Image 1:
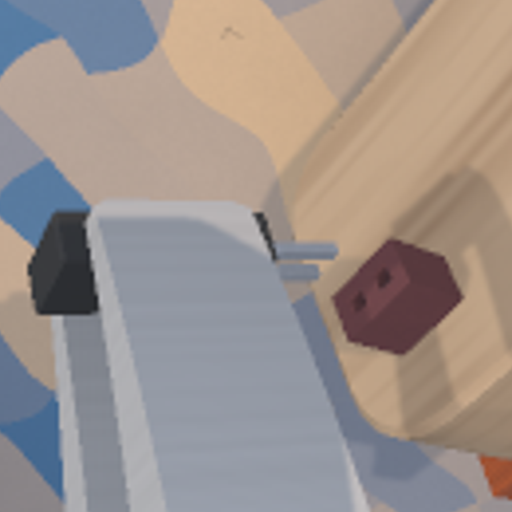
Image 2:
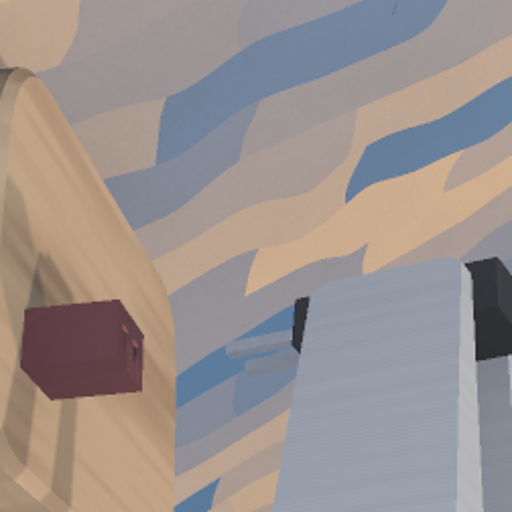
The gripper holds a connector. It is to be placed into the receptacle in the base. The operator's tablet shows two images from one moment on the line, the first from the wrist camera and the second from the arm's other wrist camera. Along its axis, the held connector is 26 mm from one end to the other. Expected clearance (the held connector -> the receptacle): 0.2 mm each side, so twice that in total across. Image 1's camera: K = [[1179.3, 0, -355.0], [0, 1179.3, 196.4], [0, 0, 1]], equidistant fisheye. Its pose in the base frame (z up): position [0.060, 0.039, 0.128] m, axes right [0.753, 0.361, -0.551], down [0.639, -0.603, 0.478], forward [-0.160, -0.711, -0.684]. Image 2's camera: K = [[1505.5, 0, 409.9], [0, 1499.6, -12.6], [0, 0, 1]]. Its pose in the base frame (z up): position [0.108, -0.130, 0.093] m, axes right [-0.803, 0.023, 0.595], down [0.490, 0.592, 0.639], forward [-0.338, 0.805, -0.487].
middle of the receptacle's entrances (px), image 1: (369, 290)
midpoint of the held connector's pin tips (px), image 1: (325, 261)
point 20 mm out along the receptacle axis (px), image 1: (208, 242)
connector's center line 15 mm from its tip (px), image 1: (169, 263)
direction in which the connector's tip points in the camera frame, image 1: [1.00, 0.01, -0.02]
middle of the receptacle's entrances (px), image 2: (130, 346)
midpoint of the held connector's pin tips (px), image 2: (238, 359)
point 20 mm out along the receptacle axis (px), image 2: (360, 323)
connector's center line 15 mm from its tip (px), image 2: (396, 328)
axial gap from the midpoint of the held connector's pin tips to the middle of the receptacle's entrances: 8.9 mm
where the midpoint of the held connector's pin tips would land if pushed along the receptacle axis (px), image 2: (137, 369)
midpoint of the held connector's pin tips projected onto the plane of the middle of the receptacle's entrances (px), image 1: (391, 282)
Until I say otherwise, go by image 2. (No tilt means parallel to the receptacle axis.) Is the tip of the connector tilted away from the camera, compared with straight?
Yes
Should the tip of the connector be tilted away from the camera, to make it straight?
No
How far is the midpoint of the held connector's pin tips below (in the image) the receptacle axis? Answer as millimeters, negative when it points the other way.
+2.0
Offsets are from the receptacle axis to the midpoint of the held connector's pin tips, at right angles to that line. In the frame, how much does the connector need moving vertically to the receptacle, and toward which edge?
2.0 mm, toward the top edge
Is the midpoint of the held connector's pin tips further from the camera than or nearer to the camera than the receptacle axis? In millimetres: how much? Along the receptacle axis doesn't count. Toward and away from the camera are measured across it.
further, 2.0 mm
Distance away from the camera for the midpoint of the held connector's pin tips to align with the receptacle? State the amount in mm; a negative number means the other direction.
-2.0
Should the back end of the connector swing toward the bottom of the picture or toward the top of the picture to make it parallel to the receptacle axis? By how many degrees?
down, 5°
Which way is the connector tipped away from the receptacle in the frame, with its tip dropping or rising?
dropping
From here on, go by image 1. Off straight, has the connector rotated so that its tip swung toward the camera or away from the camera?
Toward the camera
